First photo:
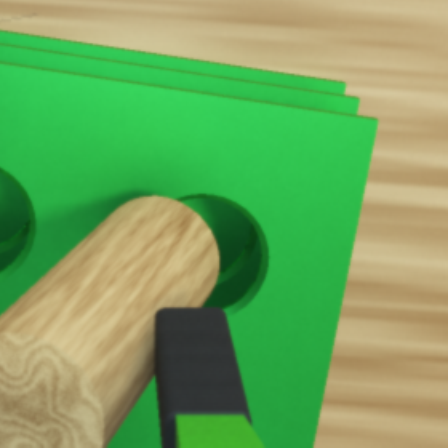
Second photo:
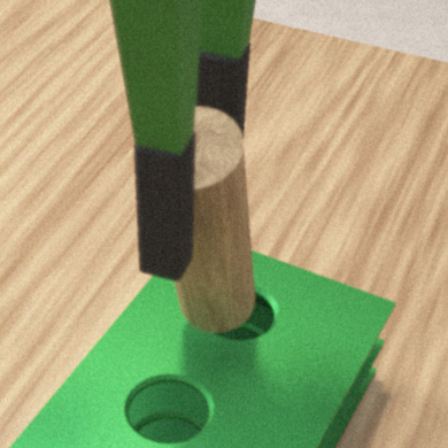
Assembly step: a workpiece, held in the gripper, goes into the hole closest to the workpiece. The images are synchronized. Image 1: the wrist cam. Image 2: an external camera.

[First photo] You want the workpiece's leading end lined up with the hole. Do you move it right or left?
right

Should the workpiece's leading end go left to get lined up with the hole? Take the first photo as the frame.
no

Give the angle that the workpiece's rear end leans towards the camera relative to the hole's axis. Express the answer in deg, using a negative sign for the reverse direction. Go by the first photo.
4.6

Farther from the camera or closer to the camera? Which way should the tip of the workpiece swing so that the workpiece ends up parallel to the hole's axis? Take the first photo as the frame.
closer

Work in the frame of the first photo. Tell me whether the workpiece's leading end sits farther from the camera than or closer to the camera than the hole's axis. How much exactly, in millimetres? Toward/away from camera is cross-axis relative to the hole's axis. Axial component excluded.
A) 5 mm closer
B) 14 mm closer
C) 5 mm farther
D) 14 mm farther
A

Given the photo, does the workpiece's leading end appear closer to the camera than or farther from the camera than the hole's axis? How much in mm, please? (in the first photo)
closer, 5 mm
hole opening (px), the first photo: [201, 258]
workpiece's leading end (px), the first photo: [157, 257]
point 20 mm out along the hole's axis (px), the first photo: [211, 303]
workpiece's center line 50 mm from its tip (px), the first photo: [52, 379]
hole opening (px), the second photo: [238, 310]
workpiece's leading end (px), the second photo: [217, 298]
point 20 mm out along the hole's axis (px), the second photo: [242, 256]
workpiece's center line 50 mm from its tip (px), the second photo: [198, 181]
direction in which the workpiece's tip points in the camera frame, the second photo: [0.11, 0.37, 0.92]
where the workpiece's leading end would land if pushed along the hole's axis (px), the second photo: [215, 326]
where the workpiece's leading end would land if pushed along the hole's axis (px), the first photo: [155, 236]

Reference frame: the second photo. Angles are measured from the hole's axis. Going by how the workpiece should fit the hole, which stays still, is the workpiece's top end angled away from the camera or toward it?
The top end is angled 16.6 degrees toward the camera.

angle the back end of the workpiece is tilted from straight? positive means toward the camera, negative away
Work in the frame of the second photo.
+16.6°
